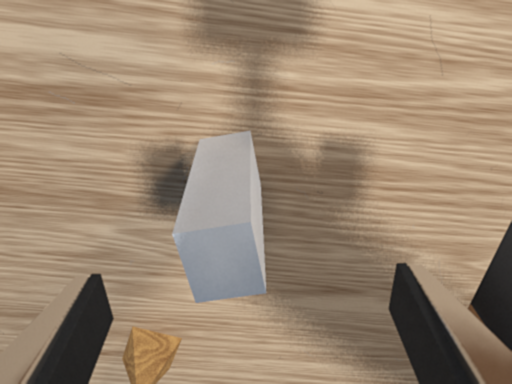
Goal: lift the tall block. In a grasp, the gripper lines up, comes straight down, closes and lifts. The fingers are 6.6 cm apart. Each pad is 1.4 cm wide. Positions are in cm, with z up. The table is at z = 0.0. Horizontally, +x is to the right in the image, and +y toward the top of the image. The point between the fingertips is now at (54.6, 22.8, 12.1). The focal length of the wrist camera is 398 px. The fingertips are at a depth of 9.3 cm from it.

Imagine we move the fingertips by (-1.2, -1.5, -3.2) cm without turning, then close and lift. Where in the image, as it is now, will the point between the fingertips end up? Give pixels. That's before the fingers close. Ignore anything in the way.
(213, 257)

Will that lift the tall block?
No

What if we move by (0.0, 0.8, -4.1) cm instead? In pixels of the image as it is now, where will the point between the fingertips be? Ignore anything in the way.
(249, 178)

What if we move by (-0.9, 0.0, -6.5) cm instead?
(225, 168)
